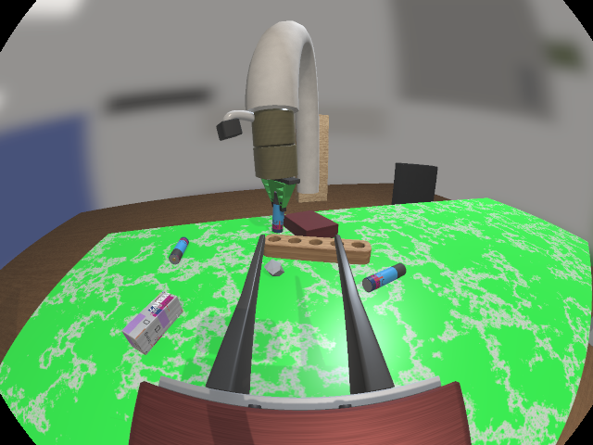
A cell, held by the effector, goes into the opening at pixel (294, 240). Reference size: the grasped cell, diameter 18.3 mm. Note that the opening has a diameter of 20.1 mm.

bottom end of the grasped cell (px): (277,231)
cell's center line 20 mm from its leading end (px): (278,219)
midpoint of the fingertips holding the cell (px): (278,208)
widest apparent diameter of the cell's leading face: 11 px
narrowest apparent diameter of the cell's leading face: 4 px
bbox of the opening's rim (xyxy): [287, 237, 301, 243]
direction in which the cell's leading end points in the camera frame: [-0.09, 0.95, 0.29]
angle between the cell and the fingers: 10 degrees
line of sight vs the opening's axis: 65 degrees
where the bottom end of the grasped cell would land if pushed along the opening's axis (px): (277,232)
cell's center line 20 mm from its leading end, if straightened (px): (276,219)
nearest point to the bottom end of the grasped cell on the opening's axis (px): (294,238)

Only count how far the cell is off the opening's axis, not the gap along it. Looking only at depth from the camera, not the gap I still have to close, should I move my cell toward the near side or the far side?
Toward the near side.

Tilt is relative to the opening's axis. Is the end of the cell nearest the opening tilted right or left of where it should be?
left

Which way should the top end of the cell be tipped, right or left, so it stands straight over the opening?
It should be tipped left.
